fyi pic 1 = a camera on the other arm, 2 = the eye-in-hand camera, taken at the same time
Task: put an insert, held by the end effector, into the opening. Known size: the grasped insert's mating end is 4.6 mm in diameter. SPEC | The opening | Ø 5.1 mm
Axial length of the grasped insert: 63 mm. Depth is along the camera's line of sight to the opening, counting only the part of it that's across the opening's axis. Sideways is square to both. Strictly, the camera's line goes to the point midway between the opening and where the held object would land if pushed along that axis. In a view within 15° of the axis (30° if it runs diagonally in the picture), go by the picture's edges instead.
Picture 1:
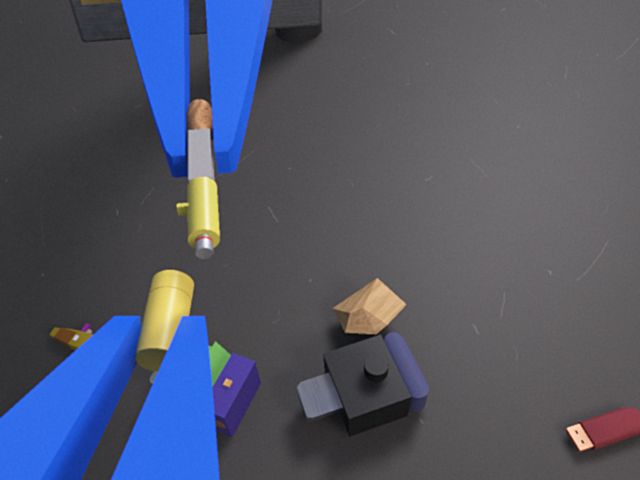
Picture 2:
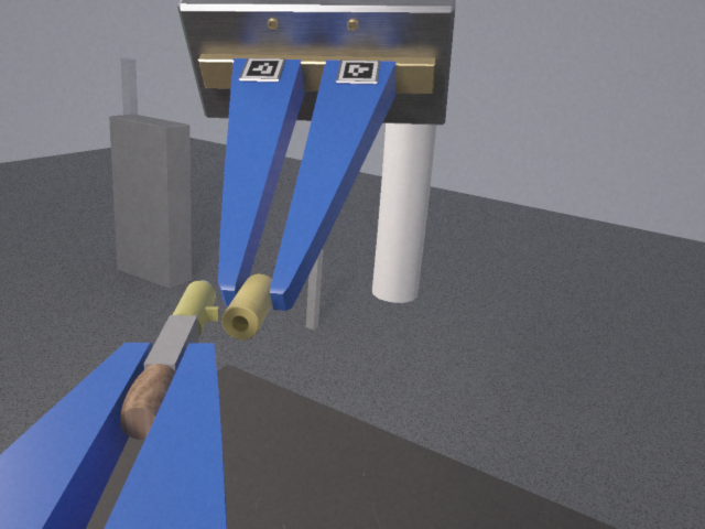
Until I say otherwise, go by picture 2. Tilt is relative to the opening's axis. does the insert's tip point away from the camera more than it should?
yes
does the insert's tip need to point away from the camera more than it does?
no
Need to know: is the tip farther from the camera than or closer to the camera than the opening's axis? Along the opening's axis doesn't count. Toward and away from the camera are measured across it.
Closer
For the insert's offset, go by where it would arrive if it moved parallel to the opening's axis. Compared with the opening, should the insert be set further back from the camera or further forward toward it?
Further back
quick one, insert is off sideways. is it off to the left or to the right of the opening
to the left
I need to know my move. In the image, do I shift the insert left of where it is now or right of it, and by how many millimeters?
Right of it, 14.2 mm
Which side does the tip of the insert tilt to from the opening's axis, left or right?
Left
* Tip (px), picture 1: [204, 253]
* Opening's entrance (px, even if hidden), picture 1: [173, 281]
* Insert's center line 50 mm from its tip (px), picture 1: [200, 133]
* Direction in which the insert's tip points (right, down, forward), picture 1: [0.14, 0.73, -0.66]
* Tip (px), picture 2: [204, 287]
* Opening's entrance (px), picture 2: [240, 323]
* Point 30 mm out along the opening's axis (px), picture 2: [205, 380]
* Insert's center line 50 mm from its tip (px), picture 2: [157, 385]
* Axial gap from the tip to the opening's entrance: 0.7 mm
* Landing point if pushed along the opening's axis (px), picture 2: [204, 286]
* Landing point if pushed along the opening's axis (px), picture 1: [204, 255]
